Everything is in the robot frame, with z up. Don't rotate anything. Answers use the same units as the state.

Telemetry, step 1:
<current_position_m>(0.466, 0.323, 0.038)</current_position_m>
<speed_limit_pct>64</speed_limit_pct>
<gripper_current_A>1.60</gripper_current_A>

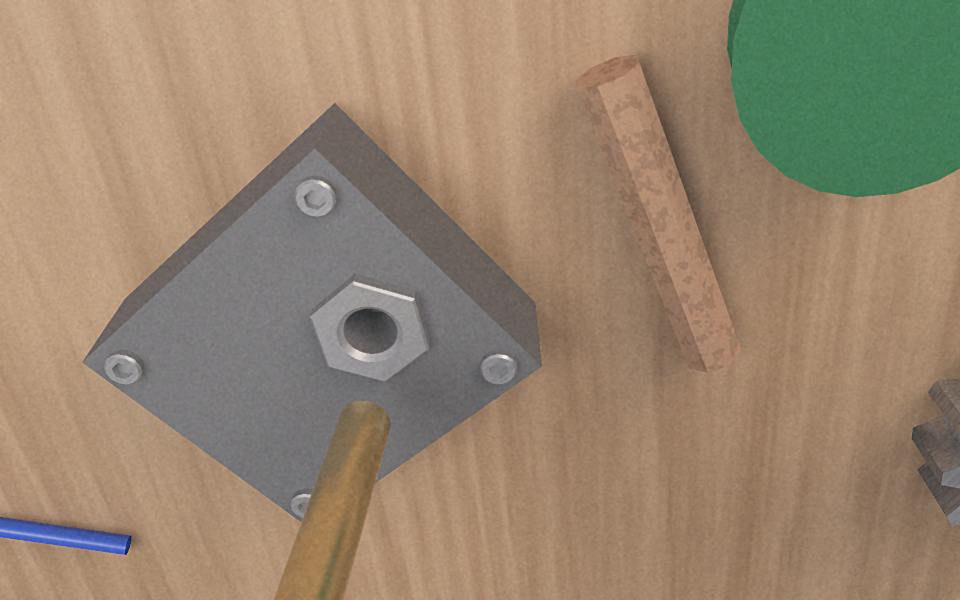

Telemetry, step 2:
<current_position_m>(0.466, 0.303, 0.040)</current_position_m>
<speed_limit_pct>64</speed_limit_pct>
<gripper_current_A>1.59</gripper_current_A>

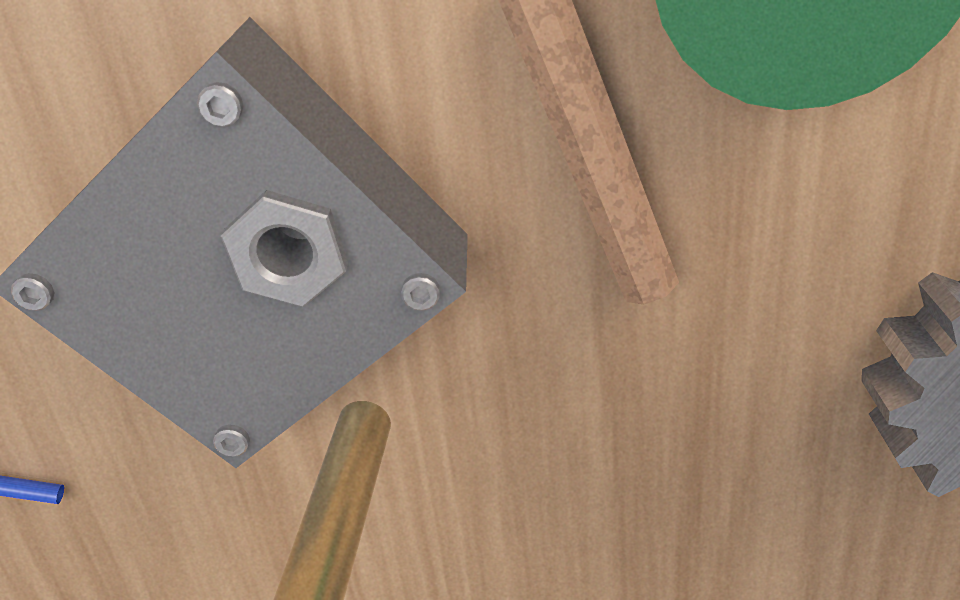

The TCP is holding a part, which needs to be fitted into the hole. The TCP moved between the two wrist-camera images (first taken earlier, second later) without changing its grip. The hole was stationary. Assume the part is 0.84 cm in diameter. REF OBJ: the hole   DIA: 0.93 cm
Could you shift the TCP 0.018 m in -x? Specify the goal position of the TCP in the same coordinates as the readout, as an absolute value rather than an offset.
(0.448, 0.303, 0.040)

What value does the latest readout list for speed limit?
64%
